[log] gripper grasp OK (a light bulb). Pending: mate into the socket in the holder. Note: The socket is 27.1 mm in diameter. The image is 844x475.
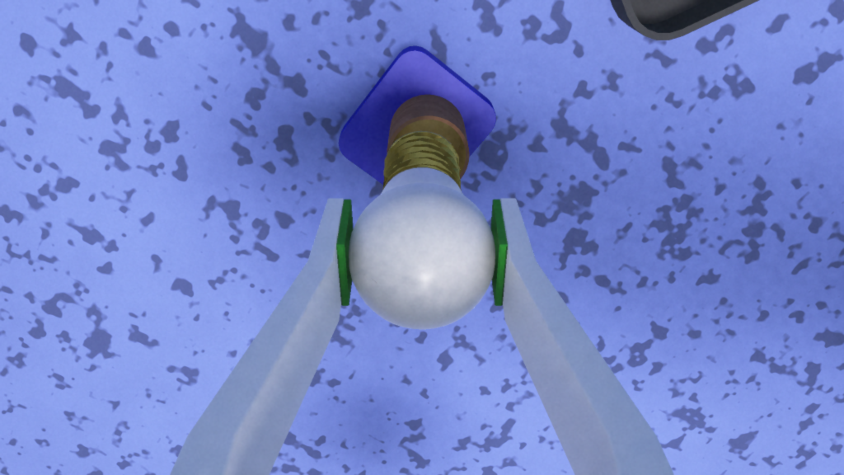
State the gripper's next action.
Swing the light bulb's rear end 10° to the near side, pivoting on its leading end. Move the light bulb 2.2 mm right and 1.2 mm to the far side. Then guide it straight in.
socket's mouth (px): (428, 156)
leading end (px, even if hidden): (421, 162)
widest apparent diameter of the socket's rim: 75 px
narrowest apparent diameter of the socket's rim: 71 px
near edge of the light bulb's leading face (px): (421, 131)
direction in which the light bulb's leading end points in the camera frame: [0.00, -0.58, 0.81]
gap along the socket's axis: 10.1 mm
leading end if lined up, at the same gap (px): (428, 165)
